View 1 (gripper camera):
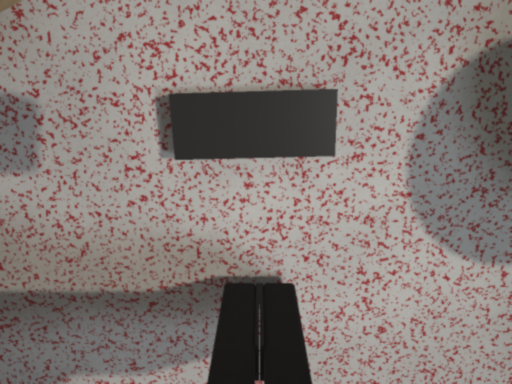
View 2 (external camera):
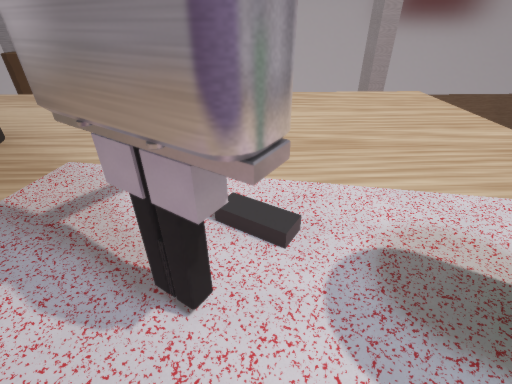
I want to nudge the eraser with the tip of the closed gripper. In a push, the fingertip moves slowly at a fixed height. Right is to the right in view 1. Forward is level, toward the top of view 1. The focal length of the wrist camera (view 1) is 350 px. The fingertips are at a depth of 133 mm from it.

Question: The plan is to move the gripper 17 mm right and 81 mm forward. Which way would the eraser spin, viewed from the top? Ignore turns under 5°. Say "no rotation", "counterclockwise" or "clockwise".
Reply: counterclockwise
